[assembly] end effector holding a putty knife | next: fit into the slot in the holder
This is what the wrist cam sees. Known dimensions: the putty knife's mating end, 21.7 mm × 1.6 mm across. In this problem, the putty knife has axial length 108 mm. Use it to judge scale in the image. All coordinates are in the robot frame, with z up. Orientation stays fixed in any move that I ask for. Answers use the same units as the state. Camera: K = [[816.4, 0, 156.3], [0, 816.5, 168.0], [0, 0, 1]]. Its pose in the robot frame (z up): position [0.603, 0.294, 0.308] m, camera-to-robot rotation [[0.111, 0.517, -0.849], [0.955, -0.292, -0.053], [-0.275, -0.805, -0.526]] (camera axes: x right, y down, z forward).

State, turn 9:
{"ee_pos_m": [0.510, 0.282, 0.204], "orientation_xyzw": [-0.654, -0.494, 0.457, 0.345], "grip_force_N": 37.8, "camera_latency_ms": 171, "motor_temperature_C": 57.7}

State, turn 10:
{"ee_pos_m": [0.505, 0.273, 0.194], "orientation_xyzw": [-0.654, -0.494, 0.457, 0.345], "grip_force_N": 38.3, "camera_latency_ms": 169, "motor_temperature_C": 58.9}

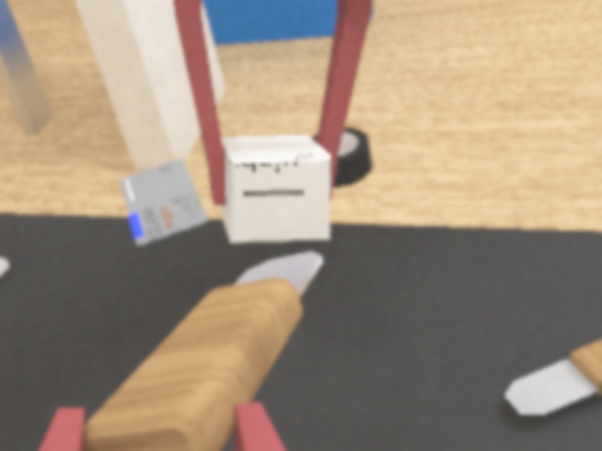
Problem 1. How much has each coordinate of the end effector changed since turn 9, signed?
[-0.005, -0.009, -0.010]
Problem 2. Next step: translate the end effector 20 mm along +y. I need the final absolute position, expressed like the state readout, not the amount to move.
[0.505, 0.293, 0.194]
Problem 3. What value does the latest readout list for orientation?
[-0.654, -0.494, 0.457, 0.345]
